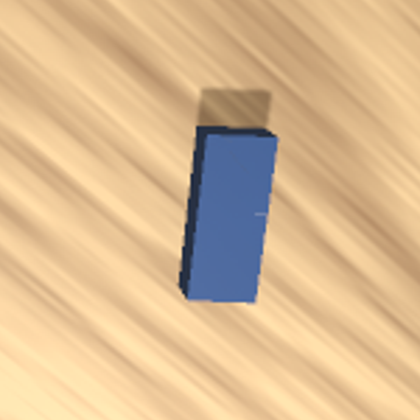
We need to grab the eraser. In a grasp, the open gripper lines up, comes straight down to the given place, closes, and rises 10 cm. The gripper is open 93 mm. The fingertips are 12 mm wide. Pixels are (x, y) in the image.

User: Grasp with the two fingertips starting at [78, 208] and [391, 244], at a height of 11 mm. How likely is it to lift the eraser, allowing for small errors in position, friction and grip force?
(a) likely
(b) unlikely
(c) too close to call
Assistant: c
